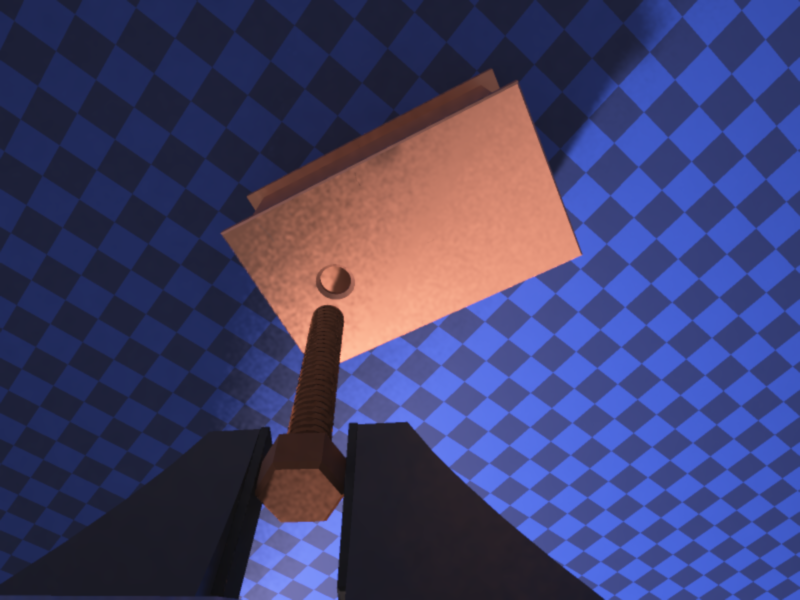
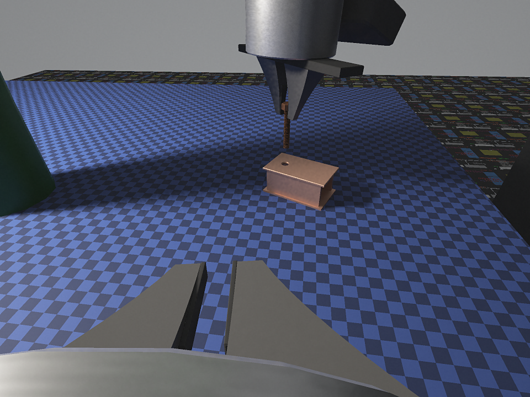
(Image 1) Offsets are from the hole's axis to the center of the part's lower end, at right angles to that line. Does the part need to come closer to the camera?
No.
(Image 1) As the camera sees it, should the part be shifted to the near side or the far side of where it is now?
the far side
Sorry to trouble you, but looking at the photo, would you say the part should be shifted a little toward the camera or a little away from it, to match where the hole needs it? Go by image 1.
away
